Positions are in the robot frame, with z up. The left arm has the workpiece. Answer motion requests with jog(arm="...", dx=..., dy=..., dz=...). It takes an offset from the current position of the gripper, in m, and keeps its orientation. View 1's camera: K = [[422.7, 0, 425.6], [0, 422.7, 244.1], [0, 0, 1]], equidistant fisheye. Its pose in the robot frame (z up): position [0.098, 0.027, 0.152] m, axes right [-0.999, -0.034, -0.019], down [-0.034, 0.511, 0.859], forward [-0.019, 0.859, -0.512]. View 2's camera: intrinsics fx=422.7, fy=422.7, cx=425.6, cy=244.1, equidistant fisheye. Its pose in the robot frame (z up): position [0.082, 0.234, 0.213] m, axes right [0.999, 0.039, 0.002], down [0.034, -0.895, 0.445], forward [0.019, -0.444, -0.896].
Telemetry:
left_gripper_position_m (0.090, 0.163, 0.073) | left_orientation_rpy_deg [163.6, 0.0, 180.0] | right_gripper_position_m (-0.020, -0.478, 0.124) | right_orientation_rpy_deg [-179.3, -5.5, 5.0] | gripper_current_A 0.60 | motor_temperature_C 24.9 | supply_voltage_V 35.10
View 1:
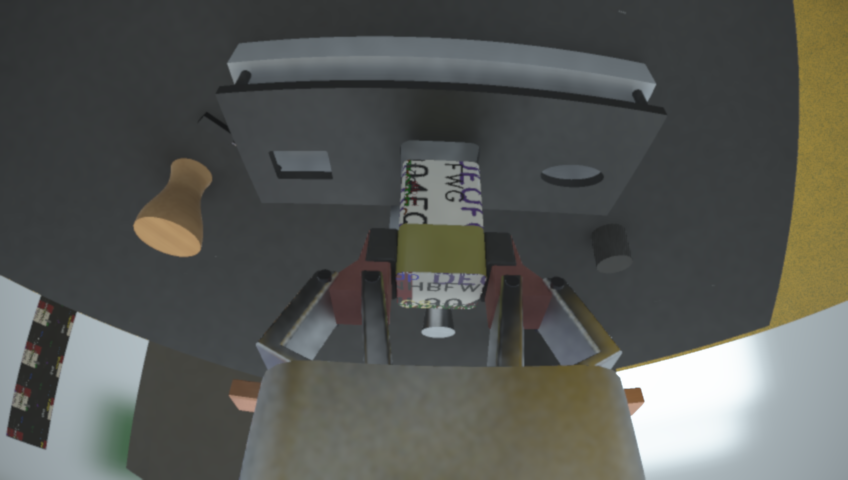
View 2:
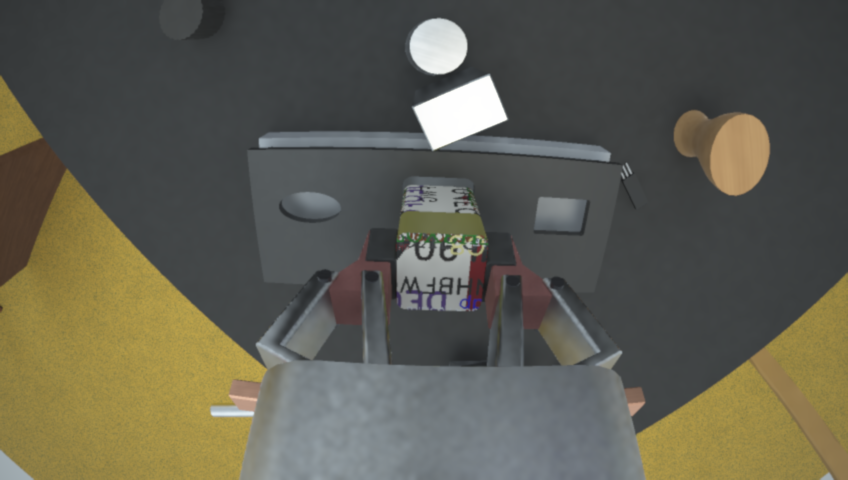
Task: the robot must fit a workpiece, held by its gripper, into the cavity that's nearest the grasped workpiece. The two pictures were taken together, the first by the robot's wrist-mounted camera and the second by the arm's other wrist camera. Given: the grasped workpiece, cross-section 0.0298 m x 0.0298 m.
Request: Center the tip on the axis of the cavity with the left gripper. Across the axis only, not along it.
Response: jog(arm="left", dx=0.000, dy=0.000, dz=0.000)

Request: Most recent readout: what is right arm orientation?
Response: [-179.3, -5.5, 5.0]

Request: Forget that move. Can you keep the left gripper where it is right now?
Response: jog(arm="left", dx=0.000, dy=0.000, dz=0.000)
